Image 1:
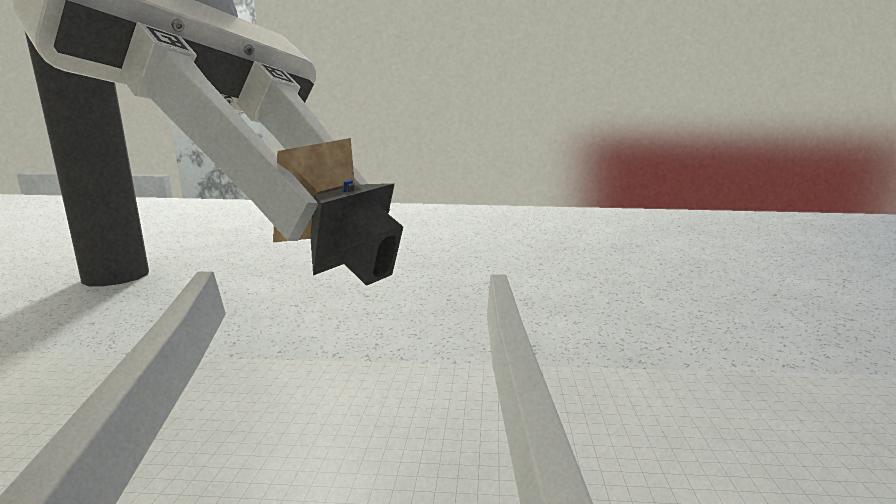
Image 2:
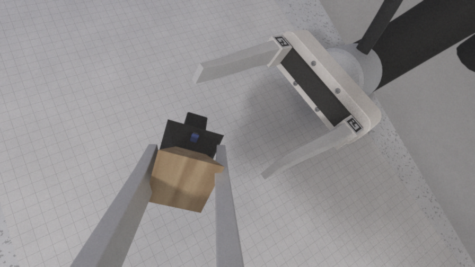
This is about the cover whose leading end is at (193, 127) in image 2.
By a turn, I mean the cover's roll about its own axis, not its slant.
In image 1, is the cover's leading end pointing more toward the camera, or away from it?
Toward

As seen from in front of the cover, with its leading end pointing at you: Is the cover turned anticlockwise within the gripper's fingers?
Yes
